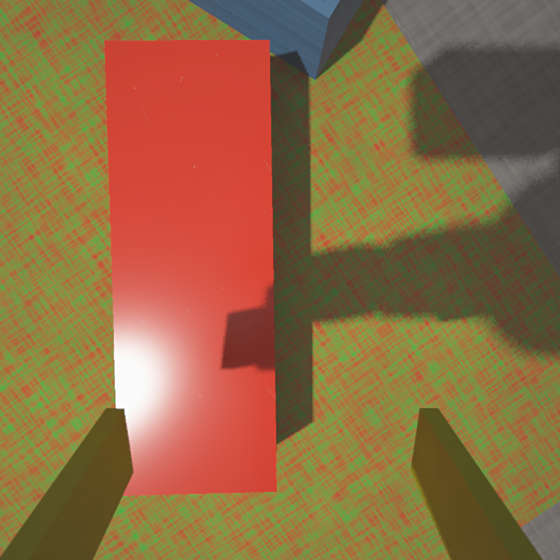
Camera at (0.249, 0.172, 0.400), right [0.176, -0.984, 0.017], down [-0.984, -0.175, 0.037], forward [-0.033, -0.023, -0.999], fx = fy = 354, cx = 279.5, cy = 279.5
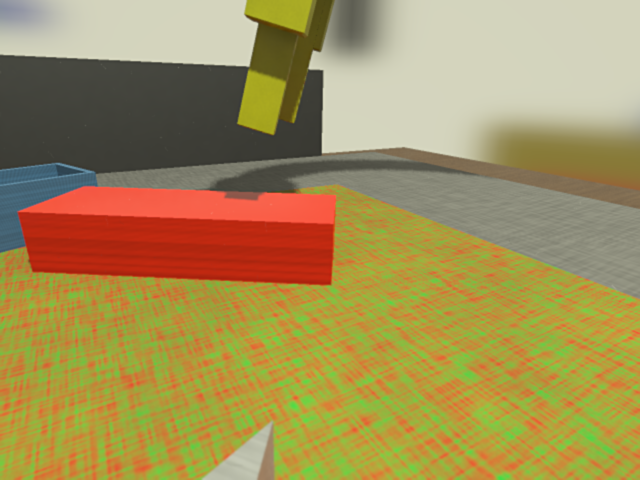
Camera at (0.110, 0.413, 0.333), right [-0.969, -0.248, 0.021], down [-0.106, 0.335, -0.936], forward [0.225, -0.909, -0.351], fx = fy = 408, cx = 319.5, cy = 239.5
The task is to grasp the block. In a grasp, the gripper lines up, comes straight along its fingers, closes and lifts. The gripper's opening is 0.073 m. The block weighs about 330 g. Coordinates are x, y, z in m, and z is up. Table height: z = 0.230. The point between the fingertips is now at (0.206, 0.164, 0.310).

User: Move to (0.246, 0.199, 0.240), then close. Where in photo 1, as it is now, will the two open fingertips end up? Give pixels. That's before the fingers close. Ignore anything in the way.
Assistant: (131, 262) and (293, 263)

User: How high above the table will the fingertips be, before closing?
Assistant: 0.010 m

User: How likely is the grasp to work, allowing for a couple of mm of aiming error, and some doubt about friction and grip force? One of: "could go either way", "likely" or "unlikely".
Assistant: likely
